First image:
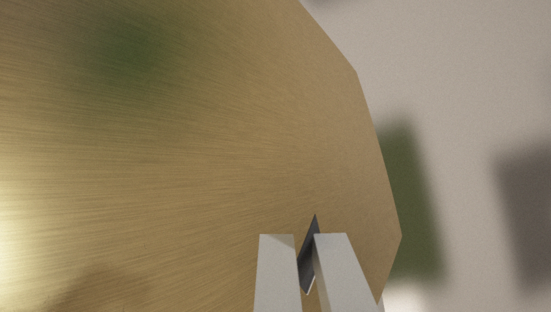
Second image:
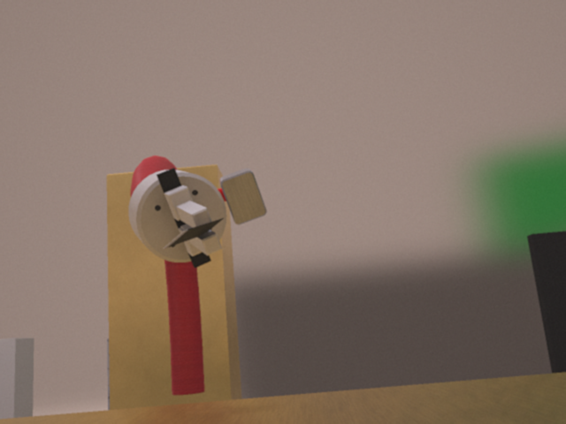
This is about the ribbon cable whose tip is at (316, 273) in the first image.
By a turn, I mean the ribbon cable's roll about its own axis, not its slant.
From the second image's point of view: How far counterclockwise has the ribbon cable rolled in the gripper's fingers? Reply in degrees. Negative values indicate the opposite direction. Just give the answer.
23

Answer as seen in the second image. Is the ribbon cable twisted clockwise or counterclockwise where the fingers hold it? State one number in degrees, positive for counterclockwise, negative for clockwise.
23

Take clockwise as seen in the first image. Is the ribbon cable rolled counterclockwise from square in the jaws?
No

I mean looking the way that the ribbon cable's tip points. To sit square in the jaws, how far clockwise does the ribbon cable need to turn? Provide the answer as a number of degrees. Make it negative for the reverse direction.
-23
